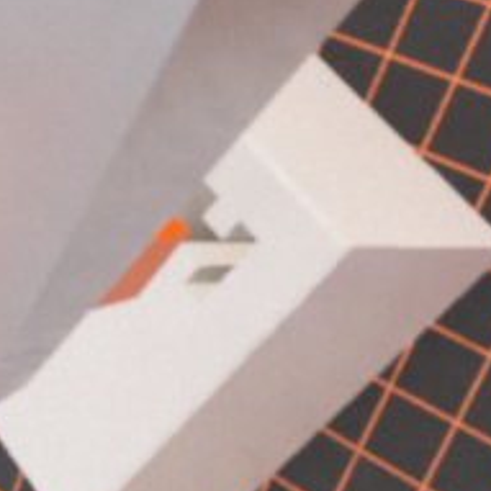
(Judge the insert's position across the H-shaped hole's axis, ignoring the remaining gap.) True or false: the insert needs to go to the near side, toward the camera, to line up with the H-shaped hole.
True
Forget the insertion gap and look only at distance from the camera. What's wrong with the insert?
Too far from the camera.
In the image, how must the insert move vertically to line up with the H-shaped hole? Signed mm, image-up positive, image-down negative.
-1 mm
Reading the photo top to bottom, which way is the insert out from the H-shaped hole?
Toward the top
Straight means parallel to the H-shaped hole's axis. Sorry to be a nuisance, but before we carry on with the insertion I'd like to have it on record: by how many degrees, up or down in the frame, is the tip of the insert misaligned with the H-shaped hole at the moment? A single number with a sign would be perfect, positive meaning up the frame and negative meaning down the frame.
+8°
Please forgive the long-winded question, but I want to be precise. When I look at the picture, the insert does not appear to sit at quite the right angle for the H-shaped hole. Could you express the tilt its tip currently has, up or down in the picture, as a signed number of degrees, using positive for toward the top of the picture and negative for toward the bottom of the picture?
+8°
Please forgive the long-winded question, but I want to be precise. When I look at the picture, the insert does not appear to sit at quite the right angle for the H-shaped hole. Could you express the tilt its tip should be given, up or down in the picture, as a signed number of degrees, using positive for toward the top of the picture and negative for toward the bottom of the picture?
-8°
